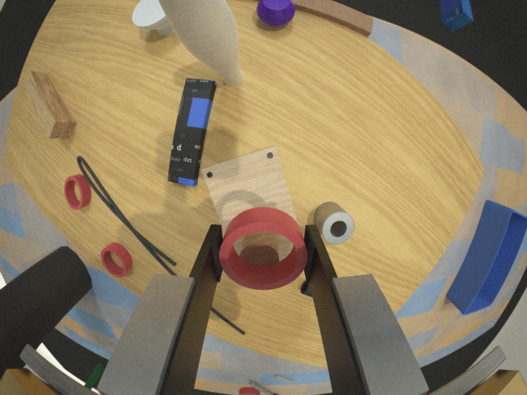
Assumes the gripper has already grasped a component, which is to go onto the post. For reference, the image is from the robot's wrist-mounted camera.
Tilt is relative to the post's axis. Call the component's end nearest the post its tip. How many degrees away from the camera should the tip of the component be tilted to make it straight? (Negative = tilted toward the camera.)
8°
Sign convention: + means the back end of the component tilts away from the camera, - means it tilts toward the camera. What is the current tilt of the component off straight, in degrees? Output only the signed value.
+8
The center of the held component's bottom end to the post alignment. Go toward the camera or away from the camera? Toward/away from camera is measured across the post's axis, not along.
Away
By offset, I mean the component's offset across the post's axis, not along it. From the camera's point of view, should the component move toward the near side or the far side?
Toward the far side.
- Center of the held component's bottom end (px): (263, 242)
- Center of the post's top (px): (259, 260)
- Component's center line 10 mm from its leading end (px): (263, 255)
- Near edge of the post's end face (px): (260, 243)
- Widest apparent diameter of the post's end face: 40 px
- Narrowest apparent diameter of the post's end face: 33 px
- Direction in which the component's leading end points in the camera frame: [0.00, -0.38, 0.92]
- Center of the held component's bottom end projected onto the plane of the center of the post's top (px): (263, 238)
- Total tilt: 8°
